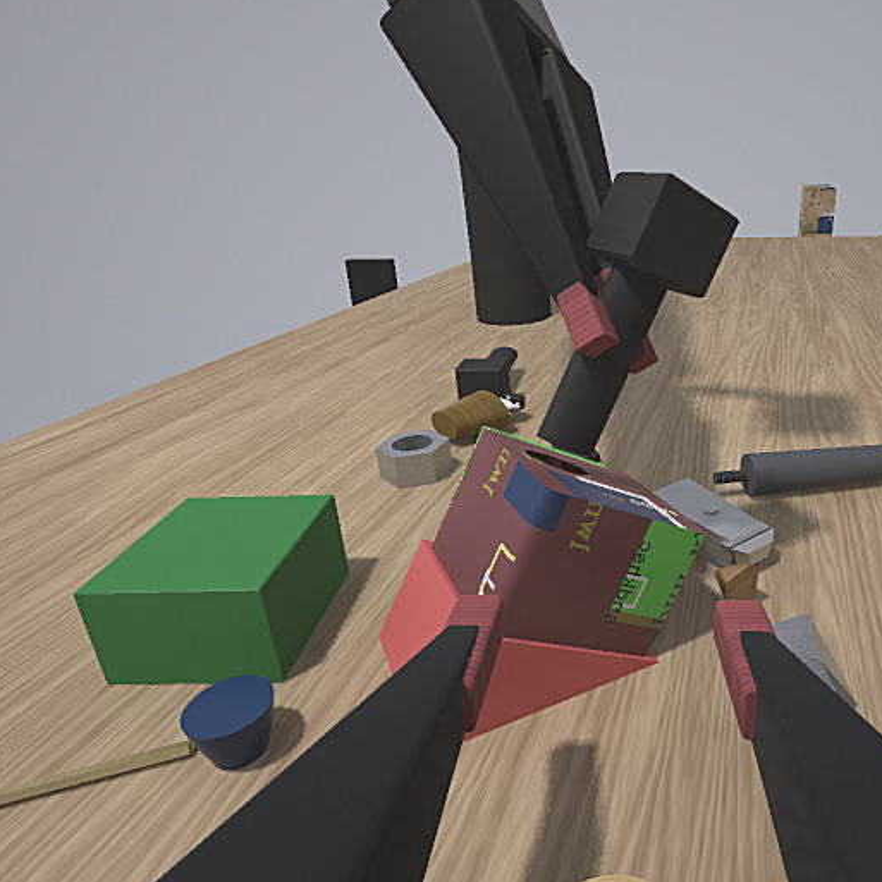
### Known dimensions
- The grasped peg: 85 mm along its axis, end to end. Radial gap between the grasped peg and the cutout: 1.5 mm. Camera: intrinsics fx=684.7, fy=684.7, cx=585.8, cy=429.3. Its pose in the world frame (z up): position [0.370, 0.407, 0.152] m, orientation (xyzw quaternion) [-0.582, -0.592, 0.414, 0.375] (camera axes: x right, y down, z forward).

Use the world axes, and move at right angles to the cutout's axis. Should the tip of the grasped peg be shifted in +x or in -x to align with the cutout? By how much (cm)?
Can't tell exactly from this view: probably between 1.00 cm -x and 0.20 cm +x. I'd look again from closer, or from another side.
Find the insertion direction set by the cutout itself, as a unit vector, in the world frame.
[0.25, -0.43, -0.87]
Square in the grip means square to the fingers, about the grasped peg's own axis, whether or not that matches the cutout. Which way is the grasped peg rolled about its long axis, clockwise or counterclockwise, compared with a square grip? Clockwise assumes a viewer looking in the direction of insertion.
Clockwise
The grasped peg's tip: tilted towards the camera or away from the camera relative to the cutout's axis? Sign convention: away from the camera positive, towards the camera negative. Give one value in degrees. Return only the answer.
0
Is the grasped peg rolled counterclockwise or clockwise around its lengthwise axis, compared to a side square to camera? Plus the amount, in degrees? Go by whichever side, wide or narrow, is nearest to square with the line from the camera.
Counterclockwise, 32 degrees
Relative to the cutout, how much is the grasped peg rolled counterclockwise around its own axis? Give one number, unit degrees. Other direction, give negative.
0
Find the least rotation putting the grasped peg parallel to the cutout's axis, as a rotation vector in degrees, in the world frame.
[0, 0, 0]
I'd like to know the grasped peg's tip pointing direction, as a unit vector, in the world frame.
[0.25, -0.43, -0.87]
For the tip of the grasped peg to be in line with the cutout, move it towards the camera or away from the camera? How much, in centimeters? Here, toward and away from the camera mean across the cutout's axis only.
Hard to tell from this view: probably between 0.70 cm towards and 0.60 cm away. I'd look again from closer, or from another side.
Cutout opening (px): [557, 463]
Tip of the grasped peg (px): [564, 445]
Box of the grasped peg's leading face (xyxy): [536, 434, 591, 456]
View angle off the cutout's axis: 79 degrees
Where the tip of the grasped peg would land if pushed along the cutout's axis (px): [556, 462]
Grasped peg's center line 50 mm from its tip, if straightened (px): [629, 299]
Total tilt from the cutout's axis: 0 degrees
